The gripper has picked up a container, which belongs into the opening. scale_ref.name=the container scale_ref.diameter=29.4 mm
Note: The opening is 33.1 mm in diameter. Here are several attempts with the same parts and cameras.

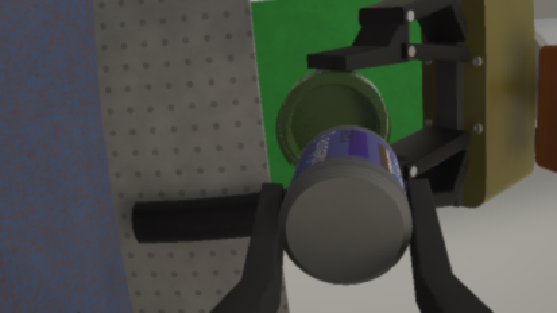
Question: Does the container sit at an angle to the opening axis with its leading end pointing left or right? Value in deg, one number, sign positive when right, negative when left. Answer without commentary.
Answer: +2
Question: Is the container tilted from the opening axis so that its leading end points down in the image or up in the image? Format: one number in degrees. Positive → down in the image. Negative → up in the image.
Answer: -1

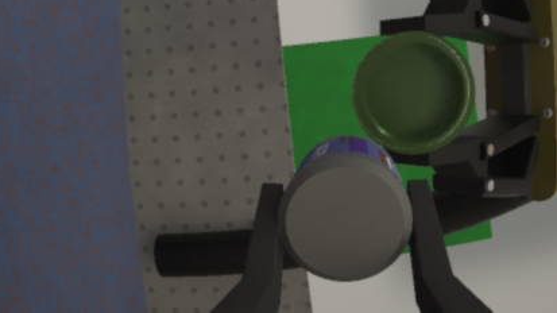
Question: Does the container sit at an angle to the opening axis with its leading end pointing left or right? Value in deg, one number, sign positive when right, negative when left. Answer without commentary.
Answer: 0
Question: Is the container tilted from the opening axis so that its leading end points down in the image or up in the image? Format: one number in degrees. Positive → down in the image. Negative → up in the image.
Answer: 0

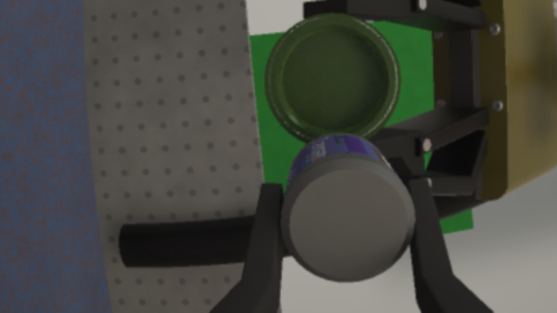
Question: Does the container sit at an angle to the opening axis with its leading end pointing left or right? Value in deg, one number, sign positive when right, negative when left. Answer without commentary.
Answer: -3
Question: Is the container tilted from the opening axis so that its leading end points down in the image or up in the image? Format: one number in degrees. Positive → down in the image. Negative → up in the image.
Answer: 0

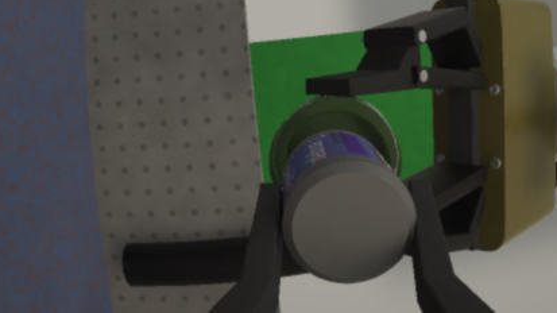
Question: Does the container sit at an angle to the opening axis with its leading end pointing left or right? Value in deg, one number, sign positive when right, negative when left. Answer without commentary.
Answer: -5
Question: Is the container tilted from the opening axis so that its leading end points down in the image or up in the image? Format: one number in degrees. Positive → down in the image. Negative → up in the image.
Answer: -2

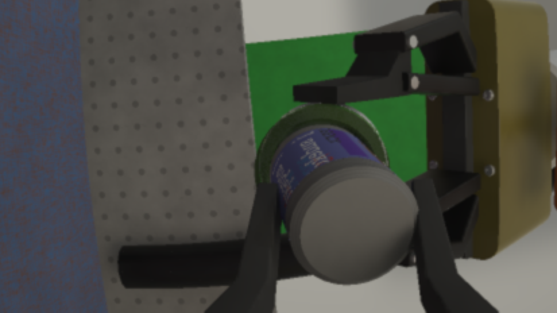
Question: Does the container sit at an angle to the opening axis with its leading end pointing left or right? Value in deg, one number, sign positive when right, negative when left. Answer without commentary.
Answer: -13
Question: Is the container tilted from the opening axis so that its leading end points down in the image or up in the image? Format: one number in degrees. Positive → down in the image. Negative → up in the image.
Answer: -6

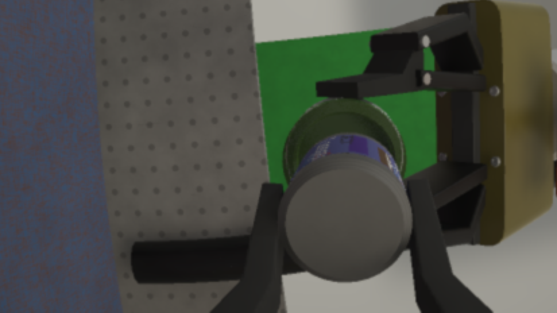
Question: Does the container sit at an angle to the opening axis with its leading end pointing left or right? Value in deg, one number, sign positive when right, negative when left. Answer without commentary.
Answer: +1
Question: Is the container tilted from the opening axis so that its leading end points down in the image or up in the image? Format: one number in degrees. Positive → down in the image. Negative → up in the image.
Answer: 0

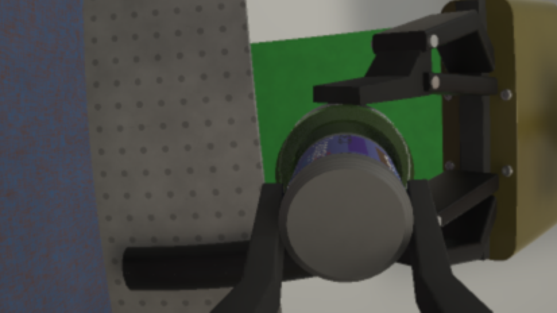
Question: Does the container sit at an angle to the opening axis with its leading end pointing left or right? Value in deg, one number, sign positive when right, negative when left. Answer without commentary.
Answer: 0
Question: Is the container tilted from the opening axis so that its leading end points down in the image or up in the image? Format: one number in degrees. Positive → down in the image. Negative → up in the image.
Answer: 0

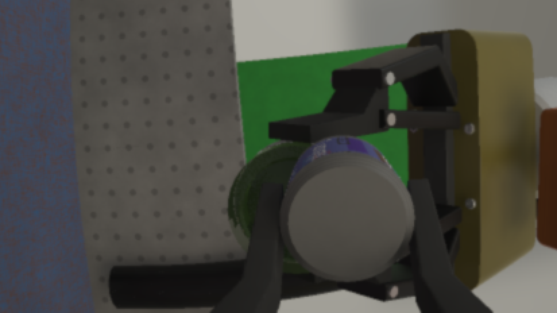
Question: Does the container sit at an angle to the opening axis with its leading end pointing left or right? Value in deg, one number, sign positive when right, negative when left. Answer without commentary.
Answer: -1
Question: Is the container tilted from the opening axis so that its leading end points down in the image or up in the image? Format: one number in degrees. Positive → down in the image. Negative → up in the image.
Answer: 0
